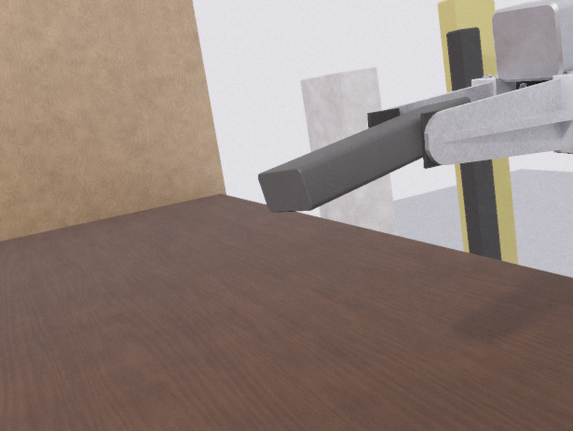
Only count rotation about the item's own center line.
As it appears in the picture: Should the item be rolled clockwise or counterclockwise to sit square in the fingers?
clockwise
